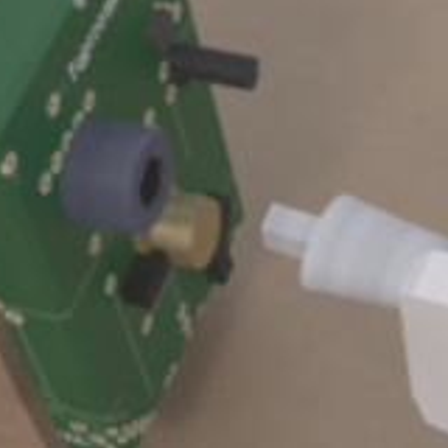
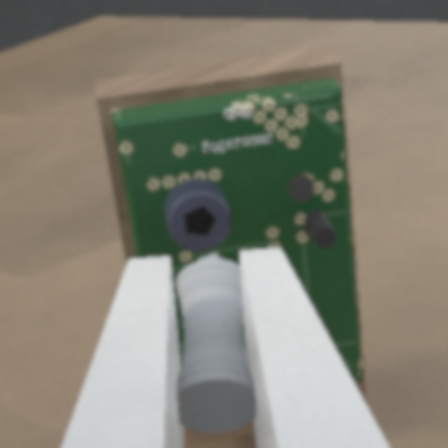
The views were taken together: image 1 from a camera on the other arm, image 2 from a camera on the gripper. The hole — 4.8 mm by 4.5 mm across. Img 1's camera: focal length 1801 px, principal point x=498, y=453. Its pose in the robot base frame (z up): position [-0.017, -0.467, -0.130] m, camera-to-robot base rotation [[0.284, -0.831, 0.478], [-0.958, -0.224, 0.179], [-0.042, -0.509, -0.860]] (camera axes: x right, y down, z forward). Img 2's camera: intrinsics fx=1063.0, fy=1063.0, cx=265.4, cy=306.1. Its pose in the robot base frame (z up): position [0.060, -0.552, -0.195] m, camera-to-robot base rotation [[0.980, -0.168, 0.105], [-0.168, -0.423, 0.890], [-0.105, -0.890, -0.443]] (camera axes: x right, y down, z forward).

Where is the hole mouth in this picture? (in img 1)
x=151, y=183
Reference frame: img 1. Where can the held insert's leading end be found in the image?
x=271, y=223
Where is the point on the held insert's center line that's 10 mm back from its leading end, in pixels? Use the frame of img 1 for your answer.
x=374, y=257
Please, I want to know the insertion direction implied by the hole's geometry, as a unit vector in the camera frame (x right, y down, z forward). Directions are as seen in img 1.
[-0.96, -0.22, 0.18]
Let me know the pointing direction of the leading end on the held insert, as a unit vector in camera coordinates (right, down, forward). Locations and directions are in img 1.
[-0.92, -0.32, 0.23]
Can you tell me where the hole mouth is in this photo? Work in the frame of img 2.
x=199, y=222
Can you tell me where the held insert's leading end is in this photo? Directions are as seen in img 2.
x=212, y=266
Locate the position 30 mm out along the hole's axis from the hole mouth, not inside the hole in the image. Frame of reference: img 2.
x=227, y=309
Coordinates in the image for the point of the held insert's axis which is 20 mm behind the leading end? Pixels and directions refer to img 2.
x=213, y=332
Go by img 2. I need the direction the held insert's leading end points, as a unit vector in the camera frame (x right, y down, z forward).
[-0.05, -0.44, 0.89]
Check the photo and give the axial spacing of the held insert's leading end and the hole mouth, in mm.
10.8
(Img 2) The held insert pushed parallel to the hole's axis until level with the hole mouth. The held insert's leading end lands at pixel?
x=203, y=237
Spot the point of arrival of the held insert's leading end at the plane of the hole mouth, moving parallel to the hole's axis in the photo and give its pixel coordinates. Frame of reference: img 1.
x=158, y=199
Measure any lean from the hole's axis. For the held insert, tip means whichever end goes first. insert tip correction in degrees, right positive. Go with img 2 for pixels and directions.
-7
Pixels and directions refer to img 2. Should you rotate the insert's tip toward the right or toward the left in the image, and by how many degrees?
Toward the left, 7°
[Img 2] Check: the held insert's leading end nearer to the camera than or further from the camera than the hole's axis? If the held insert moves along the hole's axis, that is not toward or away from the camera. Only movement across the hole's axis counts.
Further
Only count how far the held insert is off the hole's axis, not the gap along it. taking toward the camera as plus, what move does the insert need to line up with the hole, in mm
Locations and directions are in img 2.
+2.4 mm
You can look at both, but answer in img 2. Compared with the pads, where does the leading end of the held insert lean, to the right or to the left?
Right
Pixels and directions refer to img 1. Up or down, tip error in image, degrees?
Up 6°
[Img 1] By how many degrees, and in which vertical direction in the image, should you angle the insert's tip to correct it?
6° down
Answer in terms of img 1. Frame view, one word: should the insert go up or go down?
up
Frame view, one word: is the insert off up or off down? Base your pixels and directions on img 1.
down
